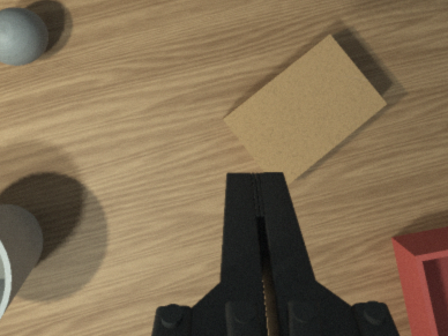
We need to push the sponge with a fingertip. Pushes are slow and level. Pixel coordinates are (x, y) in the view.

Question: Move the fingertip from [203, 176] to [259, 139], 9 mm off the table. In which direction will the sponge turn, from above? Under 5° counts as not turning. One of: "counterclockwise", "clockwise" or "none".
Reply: none
